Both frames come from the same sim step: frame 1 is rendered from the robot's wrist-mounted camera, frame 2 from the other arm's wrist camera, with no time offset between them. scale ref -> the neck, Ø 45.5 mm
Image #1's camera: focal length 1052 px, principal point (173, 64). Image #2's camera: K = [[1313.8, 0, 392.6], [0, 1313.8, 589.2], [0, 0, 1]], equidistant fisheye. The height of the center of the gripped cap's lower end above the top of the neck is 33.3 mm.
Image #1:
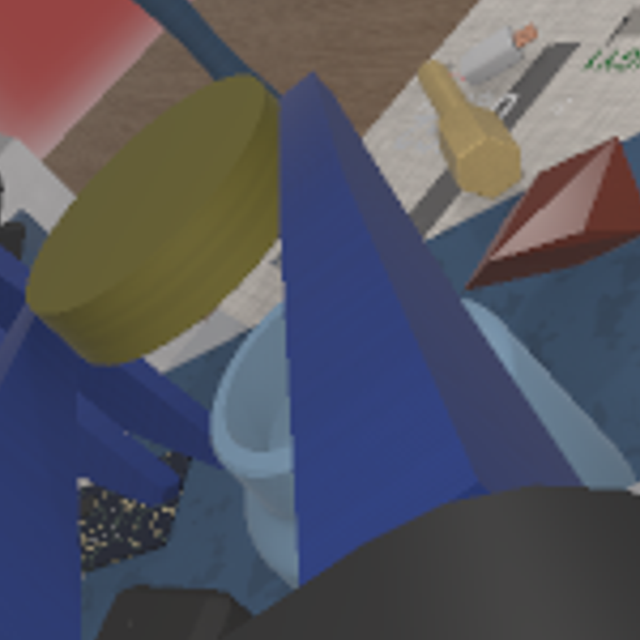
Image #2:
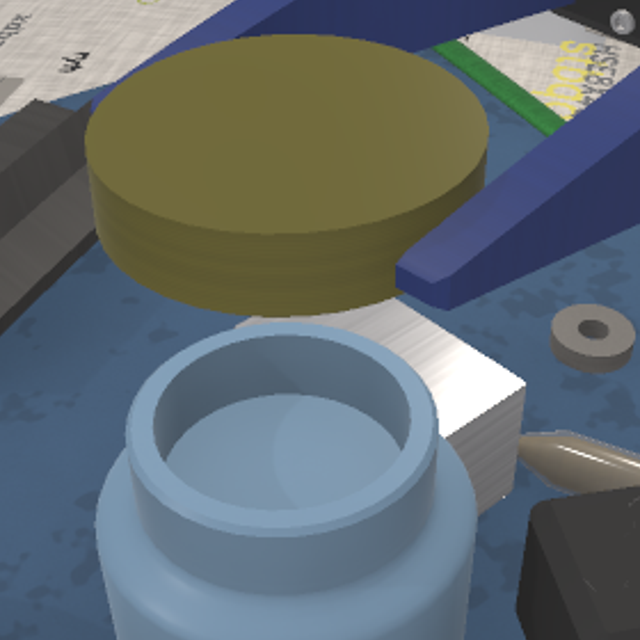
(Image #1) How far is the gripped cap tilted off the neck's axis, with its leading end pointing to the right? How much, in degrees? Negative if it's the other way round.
0
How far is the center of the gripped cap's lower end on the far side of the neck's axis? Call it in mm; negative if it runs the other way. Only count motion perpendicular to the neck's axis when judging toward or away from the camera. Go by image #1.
-6.0
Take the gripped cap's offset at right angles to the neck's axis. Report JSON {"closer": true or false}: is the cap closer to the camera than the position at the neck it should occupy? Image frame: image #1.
{"closer": true}
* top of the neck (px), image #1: (305, 359)
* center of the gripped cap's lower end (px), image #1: (191, 238)
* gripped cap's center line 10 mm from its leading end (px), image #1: (150, 196)
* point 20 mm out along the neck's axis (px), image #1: (230, 284)
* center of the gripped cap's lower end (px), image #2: (288, 200)
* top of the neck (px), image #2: (281, 416)
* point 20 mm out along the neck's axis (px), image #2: (276, 306)
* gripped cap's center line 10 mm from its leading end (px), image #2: (286, 135)
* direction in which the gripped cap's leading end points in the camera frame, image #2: [-0.03, 0.64, 0.77]
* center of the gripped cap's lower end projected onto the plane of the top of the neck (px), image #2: (294, 389)
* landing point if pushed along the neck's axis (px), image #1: (321, 369)
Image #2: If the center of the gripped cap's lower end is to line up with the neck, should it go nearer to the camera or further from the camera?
nearer
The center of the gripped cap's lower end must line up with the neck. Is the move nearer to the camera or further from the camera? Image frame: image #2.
nearer
